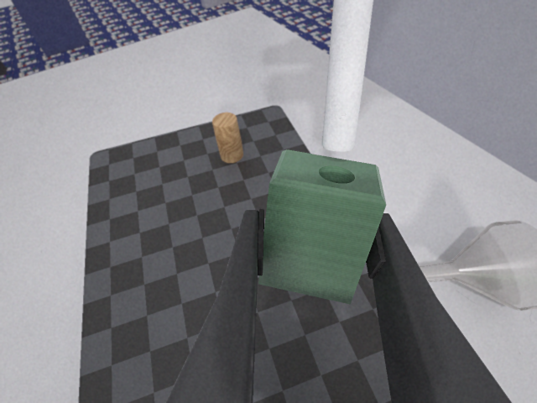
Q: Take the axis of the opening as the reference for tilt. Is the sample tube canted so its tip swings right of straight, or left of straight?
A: Right

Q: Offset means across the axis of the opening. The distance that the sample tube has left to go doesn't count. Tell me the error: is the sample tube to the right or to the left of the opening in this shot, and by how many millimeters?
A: To the left, 1 millimeter

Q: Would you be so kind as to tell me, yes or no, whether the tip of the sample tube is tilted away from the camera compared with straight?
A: No

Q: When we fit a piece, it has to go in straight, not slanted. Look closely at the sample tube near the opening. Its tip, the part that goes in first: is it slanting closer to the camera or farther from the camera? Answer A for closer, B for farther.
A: A

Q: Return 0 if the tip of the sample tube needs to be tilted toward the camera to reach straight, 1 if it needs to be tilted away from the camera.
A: 1

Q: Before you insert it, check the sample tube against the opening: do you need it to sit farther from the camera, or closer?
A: Closer

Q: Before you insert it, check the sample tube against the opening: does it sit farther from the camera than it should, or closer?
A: Farther

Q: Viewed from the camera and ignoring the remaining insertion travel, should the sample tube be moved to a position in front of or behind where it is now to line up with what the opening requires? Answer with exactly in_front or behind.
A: in_front
